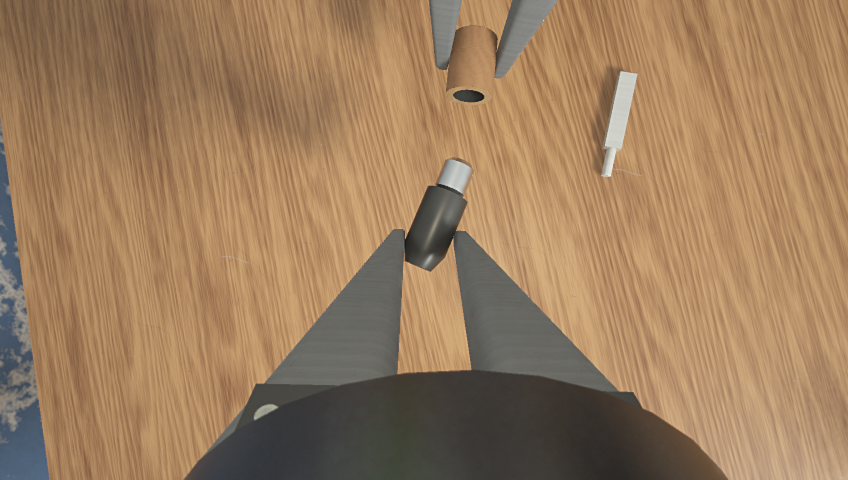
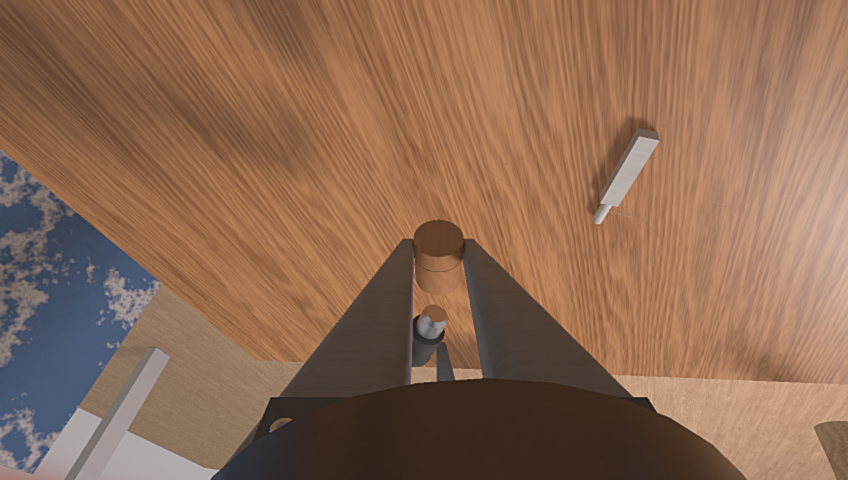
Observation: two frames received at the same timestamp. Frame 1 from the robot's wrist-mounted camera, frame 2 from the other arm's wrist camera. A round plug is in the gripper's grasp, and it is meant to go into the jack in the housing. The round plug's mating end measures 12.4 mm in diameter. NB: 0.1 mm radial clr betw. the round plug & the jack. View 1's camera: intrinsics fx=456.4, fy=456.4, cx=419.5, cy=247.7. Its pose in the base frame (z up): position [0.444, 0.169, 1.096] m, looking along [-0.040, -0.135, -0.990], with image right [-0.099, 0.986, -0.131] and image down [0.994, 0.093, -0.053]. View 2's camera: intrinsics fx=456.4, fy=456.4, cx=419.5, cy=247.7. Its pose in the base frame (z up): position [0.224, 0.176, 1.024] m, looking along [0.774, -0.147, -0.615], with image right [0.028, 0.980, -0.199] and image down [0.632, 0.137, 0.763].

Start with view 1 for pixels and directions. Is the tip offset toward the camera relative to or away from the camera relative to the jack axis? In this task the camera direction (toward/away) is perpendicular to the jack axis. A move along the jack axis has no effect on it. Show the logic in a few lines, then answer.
View 1: tip at (461, 162), jack at (468, 96)
View 2: tip at (436, 314), jack at (438, 276)
Let g be the gap along the axis, d the offset away from view 1's camera, and s the offset to the right in view 1
s ≈ -0.4 mm
In view 1 it looks 24.6 mm out along the axis: 0.92 g + 0.38 d = 24.6
In view 2 it looks 16.9 mm out along the axis: 0.6 g - 0.8 d + 0.08 s = 16.9
Solving: g = 27.1 mm, d = -0.8 mm
Final answer: toward
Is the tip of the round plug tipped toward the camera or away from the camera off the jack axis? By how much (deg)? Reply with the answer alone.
2° away
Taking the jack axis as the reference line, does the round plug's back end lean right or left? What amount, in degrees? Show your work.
Tip at (461, 162)
30 mm back along its center line: (431, 232)
If it were straight, that would be at (453, 238)
The difference has a component of 22.5 px left
At about 2.58 px/mm, that's 22.5 / 2.58 = 8.7 mm
Its back end leans asin(8.7 / 30) = 17° that way, so its tip points right
Final answer: 17° left
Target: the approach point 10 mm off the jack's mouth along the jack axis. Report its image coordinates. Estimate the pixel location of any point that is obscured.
(466, 120)
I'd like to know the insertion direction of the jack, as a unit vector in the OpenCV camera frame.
[0.10, -0.99, 0.06]
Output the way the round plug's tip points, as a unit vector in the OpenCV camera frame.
[0.39, -0.92, 0.07]
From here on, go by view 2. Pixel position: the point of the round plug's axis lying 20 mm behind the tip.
(424, 335)
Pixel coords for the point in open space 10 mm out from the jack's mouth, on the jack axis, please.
(437, 290)
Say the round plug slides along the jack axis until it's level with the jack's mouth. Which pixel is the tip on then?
(436, 278)
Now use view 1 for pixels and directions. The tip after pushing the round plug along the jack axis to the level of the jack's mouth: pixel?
(467, 95)
